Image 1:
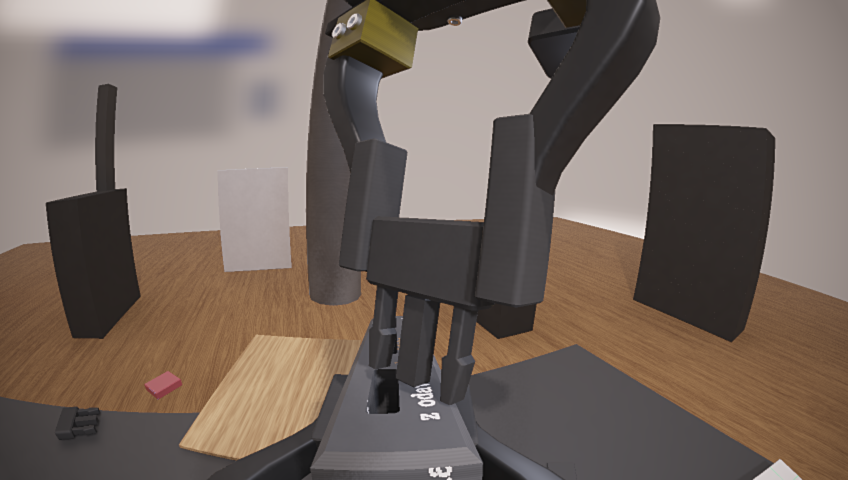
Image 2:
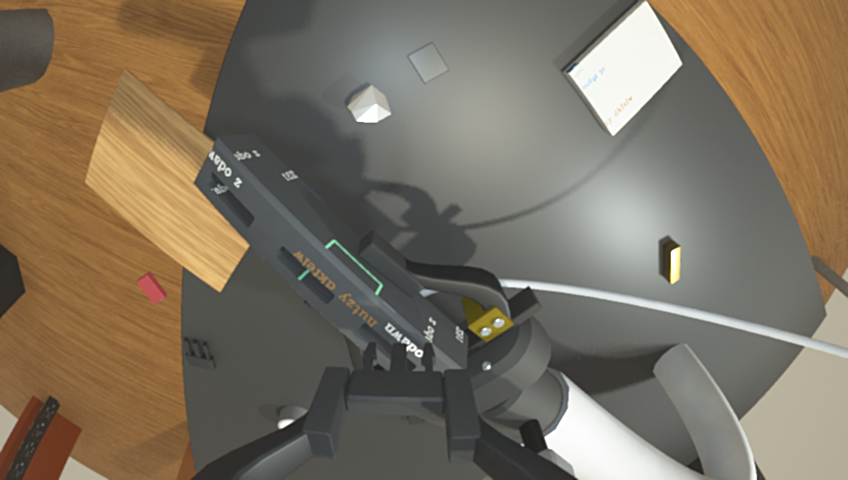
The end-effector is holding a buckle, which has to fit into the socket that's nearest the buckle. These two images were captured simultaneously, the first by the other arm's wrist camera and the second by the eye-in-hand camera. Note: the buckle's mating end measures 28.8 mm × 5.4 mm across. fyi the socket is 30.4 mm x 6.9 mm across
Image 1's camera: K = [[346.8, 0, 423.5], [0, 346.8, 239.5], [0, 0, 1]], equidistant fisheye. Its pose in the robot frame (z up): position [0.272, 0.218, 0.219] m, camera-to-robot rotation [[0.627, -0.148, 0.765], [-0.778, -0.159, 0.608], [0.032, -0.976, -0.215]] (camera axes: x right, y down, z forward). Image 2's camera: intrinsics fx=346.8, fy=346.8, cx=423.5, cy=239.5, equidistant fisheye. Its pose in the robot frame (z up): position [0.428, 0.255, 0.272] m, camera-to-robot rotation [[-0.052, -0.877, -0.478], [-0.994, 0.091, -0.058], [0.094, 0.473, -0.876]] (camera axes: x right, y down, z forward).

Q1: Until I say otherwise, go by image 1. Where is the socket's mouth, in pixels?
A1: [384, 387]
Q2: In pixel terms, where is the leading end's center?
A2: [412, 381]
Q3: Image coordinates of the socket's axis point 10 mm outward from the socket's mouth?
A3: [382, 347]
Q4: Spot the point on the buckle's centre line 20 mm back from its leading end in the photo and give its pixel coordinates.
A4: [423, 297]
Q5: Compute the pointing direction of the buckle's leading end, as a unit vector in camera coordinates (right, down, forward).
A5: [-0.12, 0.99, -0.01]
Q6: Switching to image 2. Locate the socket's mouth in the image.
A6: [386, 349]
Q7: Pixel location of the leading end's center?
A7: [400, 347]
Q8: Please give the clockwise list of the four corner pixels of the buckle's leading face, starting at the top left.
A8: [368, 341], [431, 342], [431, 353], [369, 352]
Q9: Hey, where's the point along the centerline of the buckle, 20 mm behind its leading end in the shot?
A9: [397, 377]
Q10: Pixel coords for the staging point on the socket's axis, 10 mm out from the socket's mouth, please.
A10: [381, 363]
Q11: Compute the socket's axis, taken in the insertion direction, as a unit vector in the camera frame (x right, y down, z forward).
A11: [0.14, -0.31, 0.94]
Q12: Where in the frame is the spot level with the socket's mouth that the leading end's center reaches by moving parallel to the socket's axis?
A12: [401, 344]
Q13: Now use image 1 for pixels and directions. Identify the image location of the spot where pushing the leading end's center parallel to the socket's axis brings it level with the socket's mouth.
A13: [412, 390]
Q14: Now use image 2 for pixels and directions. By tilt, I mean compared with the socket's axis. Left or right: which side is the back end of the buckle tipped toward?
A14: Right
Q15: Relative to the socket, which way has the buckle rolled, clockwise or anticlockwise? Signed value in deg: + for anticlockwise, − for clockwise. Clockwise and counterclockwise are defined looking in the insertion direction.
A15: 43
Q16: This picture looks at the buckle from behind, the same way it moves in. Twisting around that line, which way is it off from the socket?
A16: Counterclockwise.
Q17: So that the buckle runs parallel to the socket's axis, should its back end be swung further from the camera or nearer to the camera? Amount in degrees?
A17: 6° further
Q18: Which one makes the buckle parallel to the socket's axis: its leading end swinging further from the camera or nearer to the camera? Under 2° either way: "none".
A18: nearer
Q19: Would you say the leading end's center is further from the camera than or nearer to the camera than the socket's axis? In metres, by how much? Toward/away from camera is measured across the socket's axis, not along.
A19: 0.0049 m nearer
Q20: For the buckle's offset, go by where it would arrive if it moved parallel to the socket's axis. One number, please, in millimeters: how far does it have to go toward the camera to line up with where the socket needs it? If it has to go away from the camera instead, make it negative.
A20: -4.9 mm
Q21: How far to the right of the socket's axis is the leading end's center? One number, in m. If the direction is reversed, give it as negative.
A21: 0.0051
